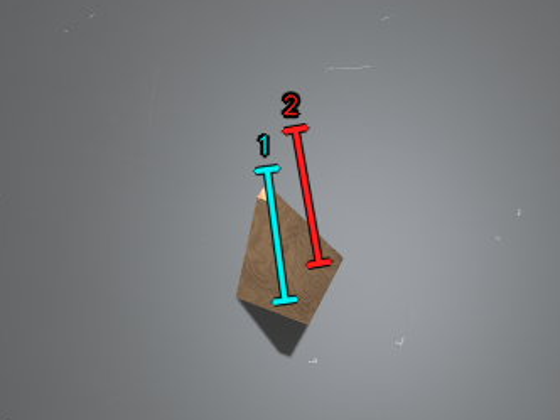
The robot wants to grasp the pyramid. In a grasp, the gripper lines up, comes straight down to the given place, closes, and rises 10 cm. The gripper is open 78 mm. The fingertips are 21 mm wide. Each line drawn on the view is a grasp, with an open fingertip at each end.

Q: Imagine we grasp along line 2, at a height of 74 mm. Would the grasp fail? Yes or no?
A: Yes
